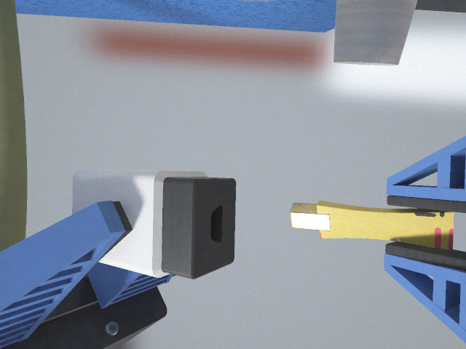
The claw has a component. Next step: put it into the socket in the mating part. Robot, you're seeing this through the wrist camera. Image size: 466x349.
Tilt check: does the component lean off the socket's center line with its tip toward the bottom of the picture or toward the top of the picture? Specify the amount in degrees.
Down, 2°

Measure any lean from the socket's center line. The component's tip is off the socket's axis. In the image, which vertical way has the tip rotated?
Down

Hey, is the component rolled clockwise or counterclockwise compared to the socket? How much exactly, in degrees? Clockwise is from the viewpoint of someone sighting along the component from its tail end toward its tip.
Counterclockwise, 18°

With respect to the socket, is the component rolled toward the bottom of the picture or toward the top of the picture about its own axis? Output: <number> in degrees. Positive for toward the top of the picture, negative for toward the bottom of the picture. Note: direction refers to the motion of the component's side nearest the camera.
-18

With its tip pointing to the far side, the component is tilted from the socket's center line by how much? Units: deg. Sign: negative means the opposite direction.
-1

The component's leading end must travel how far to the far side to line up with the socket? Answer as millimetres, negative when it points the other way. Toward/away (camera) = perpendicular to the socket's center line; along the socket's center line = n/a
-26.0

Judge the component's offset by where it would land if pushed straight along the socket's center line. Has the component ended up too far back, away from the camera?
Yes

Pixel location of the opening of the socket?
(216, 225)

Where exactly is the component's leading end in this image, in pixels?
(293, 217)

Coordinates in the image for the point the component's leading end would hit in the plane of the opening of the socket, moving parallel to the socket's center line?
(267, 214)

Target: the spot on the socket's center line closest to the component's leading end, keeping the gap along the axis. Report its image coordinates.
(246, 229)
